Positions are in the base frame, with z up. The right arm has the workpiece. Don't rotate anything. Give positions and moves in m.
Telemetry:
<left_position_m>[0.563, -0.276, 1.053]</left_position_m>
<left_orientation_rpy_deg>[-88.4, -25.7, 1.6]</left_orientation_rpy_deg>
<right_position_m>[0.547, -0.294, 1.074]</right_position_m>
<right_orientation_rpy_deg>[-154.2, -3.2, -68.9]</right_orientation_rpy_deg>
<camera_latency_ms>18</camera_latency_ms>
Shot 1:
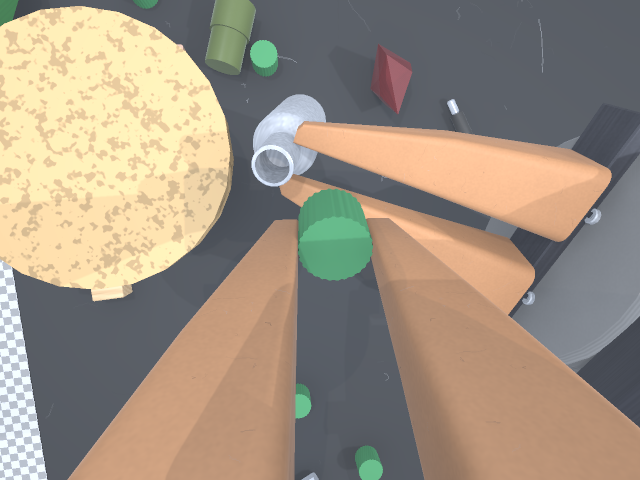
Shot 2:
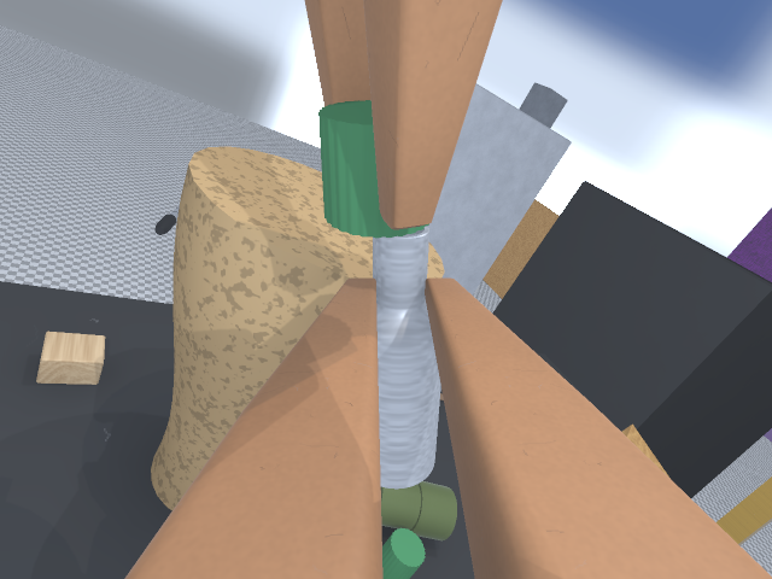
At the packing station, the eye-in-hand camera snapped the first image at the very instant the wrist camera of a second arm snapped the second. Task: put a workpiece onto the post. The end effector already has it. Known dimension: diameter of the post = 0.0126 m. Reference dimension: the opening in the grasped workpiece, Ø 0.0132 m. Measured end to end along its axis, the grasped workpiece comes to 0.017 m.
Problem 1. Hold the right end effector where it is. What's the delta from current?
[0.000, 0.000, 0.000]
